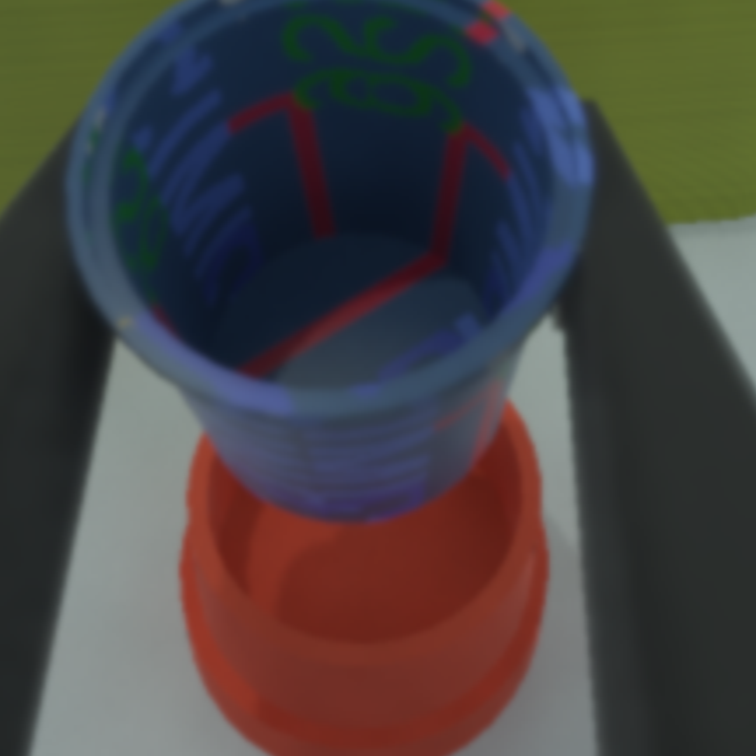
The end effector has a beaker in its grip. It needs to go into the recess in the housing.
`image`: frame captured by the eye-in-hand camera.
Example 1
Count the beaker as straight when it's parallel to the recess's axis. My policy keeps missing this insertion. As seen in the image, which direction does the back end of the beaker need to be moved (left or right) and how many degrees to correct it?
Right, 2 degrees
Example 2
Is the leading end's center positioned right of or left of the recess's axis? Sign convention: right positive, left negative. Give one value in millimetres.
-1.0
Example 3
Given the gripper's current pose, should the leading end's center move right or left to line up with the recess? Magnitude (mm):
Right, 1.0 mm
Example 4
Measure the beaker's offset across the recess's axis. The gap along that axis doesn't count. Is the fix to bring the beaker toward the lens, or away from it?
Away from the lens, 1.6 mm.
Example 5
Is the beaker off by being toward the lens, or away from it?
Toward the lens, 1.6 mm.
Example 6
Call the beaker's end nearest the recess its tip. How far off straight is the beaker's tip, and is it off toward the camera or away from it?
9°, away from the camera
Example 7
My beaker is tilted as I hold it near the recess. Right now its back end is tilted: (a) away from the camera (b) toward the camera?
b
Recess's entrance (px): [365, 484]
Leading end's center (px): [354, 367]
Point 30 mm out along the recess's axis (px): [365, 321]
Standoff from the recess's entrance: 25.0 mm
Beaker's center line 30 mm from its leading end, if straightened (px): [352, 157]
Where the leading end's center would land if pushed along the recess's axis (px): [355, 499]
